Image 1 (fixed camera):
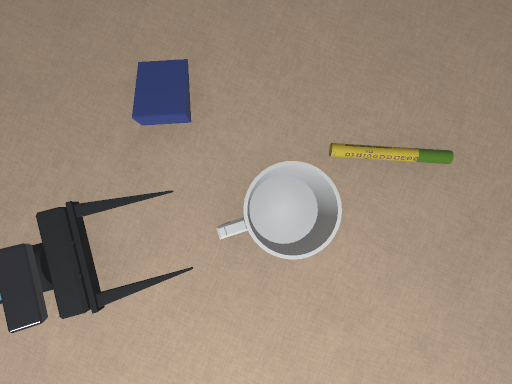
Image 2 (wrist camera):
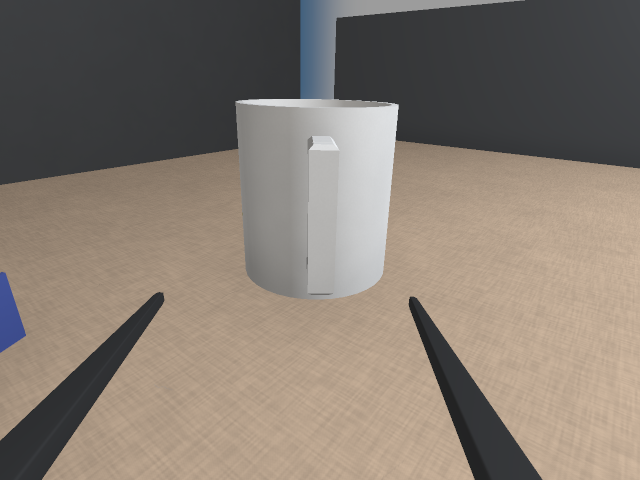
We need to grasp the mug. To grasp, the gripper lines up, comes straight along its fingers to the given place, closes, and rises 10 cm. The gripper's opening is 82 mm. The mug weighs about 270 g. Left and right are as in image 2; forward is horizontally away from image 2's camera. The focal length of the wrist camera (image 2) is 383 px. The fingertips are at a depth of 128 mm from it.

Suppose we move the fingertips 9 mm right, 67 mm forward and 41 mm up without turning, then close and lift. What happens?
It's held firmly, and lifts cleanly.
